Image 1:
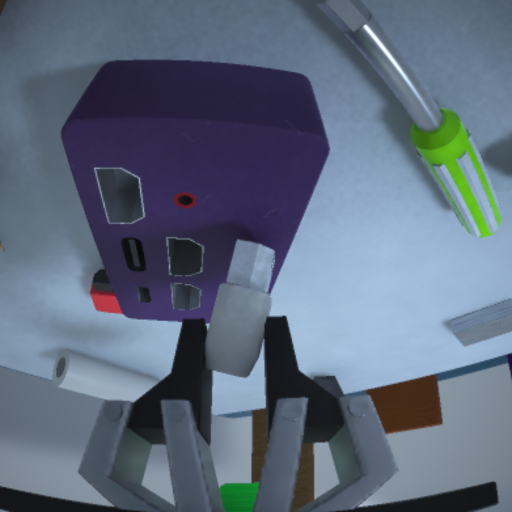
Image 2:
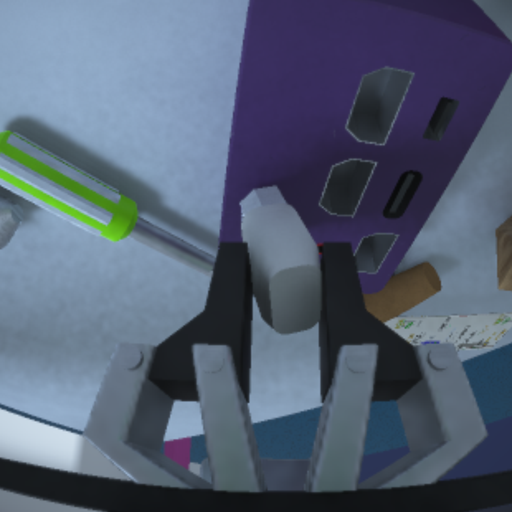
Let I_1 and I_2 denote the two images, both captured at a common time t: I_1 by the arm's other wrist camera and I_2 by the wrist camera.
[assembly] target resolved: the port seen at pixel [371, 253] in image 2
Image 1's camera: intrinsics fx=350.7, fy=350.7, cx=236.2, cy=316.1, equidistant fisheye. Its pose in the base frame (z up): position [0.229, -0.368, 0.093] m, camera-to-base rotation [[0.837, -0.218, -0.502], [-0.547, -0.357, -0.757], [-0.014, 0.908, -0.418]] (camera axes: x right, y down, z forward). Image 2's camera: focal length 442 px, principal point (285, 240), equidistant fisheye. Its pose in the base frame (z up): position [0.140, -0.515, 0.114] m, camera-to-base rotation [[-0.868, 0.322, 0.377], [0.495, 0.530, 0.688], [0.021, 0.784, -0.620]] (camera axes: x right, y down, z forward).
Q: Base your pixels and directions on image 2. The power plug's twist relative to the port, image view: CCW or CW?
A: CCW
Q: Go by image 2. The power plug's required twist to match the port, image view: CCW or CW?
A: CW
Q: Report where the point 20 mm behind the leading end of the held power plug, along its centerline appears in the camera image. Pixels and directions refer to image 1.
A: (240, 321)
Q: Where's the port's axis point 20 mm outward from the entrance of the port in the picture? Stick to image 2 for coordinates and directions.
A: (380, 308)
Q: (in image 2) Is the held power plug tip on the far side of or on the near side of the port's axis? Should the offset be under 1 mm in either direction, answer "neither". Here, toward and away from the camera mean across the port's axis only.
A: Near side
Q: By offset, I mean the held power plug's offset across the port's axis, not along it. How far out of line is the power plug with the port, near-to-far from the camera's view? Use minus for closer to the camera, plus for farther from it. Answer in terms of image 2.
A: -25.4 mm
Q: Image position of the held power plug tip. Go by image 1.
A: (257, 253)
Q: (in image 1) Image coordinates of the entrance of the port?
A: (121, 197)
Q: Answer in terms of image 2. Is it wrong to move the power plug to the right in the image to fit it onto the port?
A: No
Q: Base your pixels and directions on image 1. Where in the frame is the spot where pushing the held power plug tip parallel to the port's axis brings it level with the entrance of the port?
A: (257, 241)
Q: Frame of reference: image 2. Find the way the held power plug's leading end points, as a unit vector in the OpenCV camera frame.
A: [-0.26, -0.52, 0.81]
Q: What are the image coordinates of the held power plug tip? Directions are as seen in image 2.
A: (260, 221)
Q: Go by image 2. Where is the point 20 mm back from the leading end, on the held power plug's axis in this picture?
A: (279, 263)
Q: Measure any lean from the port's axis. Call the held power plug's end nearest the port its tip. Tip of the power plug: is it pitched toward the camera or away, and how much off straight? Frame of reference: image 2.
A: Away, 17°
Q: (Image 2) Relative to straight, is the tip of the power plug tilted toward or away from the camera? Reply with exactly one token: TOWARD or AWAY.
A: AWAY
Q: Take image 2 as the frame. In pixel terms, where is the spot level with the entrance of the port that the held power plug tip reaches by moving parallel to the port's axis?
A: (260, 209)
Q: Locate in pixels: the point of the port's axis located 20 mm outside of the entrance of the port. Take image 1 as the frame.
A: (104, 262)
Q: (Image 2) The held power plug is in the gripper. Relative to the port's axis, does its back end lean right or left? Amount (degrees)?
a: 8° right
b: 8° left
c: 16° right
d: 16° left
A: c
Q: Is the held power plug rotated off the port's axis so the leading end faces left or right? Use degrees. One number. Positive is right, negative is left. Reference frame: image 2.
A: -16
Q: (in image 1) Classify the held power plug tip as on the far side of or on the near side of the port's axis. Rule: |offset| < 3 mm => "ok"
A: Far side
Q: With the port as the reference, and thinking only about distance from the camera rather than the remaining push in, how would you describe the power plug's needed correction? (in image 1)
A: Closer to the camera
